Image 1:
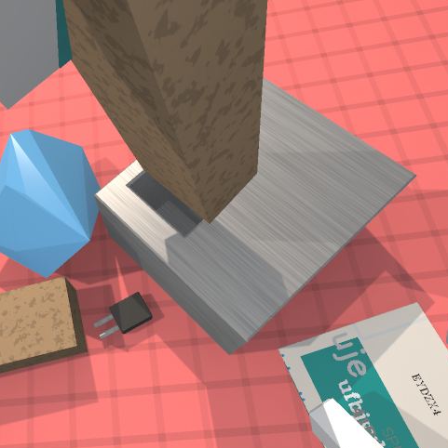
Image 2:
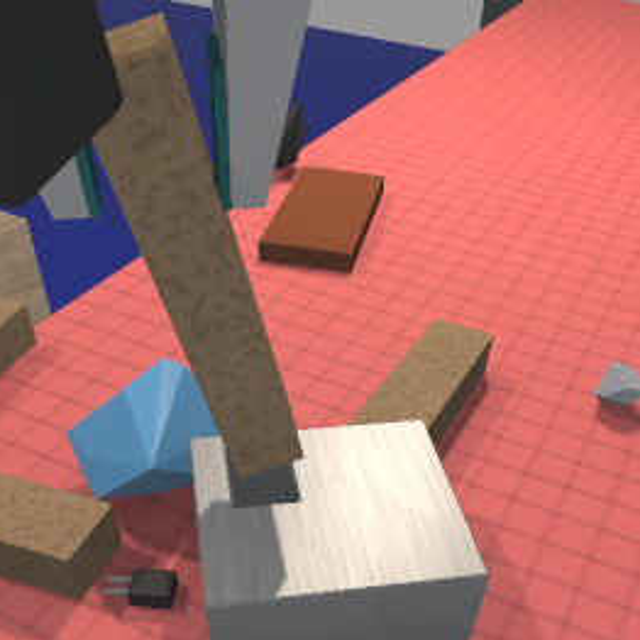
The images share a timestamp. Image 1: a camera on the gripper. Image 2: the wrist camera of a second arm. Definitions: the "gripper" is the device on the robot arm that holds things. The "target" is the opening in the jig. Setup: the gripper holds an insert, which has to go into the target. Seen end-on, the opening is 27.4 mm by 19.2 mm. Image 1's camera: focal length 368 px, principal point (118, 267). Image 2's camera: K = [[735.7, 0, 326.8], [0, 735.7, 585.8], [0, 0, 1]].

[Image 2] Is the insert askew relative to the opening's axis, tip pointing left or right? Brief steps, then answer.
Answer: Tip at (264, 437)
50 mm back along its center line: (202, 270)
If it were straight, that would be at (259, 261)
The difference has a component of 57.6 px left
At about 4.42 px/mm, that's 57.6 / 4.42 = 13.0 mm
Its top leans asin(13.0 / 50) = 15° that way, so its tip points right
Final answer: right
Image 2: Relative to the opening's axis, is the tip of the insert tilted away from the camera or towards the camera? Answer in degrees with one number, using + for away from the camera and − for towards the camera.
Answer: 1
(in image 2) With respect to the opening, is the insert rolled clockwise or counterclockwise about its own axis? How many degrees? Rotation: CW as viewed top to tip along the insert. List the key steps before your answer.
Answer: Across its tip, its midline runs from (233, 447) to (296, 427)
Matched to the opening, that would run from (233, 447) to (296, 428)
So it's rolled about 1° counterclockwise
Final answer: 1° counterclockwise
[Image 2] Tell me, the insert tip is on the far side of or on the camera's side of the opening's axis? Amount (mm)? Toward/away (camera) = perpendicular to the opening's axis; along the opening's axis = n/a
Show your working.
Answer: Image 2: tip at (264, 437), opening at (261, 472)
Image 1: tip at (197, 171), opening at (176, 191)
Let g be the gap along the axis, d the offset away from image 2's camera, and s the offset to the right in image 2
s ≈ 1.4 mm
In image 2 it looks 9.7 mm out along the axis: 0.76 g + 0.65 d = 9.7
In image 1 it looks 5.8 mm across the axis (right is positive): -0.64 d + 0.76 s = 5.8
Solving: g = 19.1 mm, d = -7.4 mm
Final answer: 7.4 mm to the camera's side
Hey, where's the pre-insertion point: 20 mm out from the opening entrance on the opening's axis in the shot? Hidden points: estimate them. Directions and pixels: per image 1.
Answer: (177, 155)
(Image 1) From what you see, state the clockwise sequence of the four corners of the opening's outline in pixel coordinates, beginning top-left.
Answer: (128, 185), (168, 151), (226, 198), (184, 235)
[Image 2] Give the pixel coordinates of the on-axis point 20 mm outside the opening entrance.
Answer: (259, 419)
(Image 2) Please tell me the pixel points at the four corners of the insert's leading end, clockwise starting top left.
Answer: (228, 419), (288, 400), (304, 458), (238, 478)
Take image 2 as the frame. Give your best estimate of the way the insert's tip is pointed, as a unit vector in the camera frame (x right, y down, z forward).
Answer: [0.22, 0.61, 0.76]
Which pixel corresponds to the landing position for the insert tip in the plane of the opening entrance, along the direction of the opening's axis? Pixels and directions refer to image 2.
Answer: (266, 489)
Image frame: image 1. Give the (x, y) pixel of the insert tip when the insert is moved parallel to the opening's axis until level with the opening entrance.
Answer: (193, 203)
